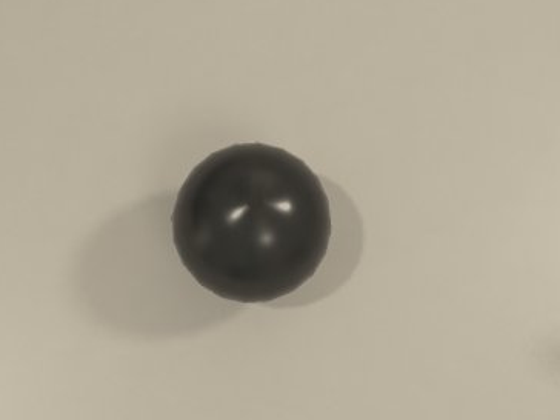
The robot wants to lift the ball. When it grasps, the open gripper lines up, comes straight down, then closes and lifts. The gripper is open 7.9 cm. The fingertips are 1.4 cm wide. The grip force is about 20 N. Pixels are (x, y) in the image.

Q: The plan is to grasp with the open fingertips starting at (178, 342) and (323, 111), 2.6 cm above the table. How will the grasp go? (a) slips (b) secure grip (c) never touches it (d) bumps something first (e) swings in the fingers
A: b
